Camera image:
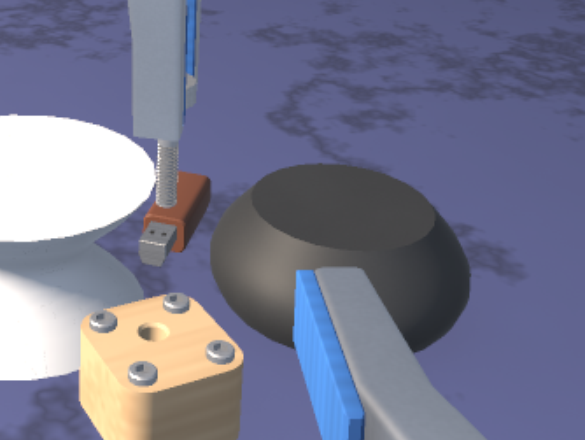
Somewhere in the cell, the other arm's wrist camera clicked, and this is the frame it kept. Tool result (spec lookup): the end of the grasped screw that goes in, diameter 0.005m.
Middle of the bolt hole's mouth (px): x=153, y=331
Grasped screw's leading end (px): x=166, y=203
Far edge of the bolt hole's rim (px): x=153, y=323
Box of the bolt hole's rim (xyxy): [140, 323, 166, 339]
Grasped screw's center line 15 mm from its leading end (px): x=168, y=143
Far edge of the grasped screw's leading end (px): x=166, y=198
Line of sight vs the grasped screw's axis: 62°

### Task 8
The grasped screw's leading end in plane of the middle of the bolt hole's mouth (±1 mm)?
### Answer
No
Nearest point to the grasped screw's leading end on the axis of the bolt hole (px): x=156, y=219
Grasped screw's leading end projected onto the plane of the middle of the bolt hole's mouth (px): x=162, y=312

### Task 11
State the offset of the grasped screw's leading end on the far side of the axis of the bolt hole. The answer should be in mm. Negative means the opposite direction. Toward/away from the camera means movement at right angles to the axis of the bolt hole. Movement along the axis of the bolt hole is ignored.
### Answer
+7.7

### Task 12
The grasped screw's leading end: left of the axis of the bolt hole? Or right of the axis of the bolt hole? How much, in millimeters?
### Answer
Right, 2.0 mm

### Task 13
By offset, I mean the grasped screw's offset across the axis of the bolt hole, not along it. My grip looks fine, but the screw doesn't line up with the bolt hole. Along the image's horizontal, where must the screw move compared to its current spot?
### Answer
To the left of it.
